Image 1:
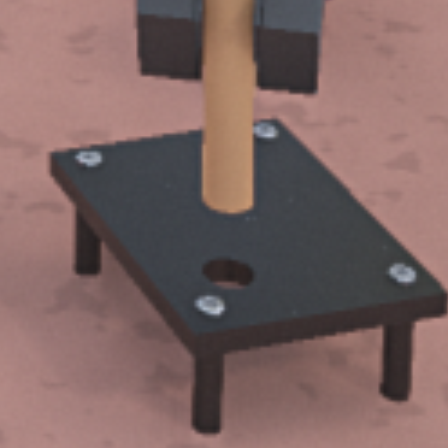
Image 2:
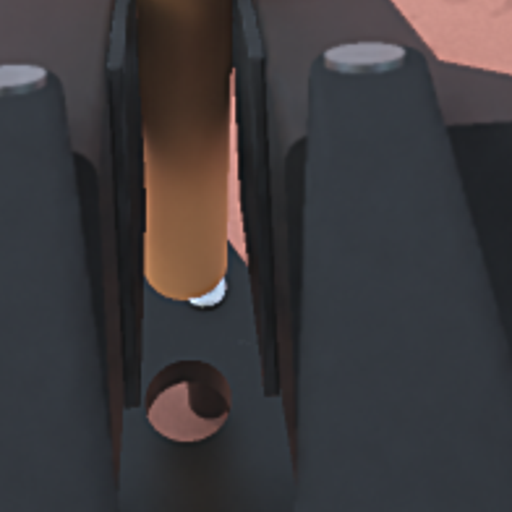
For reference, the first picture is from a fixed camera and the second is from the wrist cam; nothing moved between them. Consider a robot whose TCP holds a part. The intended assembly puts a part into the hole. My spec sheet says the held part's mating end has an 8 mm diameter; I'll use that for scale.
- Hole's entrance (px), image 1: (228, 272)
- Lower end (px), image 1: (228, 199)
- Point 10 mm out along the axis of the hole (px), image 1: (230, 219)
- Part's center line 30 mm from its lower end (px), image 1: (228, 33)
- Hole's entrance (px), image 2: (188, 399)
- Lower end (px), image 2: (185, 262)
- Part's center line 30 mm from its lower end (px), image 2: (185, 63)
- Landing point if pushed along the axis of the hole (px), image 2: (190, 354)
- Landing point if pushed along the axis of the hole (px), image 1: (224, 288)
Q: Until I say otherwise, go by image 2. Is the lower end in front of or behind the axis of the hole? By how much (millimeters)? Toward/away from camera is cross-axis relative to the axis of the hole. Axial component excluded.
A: Behind, 4.9 mm
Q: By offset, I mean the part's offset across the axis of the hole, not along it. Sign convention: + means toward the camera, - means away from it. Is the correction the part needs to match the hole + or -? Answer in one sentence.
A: The correction is +.
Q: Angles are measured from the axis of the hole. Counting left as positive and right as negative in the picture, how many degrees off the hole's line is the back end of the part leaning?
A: -2°
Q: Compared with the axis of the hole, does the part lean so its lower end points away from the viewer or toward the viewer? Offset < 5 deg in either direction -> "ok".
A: ok
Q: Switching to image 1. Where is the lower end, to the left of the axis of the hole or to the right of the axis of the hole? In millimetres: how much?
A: Left, 0.5 mm
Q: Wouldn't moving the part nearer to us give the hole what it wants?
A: No
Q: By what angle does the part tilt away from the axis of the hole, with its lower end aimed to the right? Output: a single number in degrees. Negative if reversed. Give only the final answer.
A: 2
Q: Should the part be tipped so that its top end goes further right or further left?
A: right
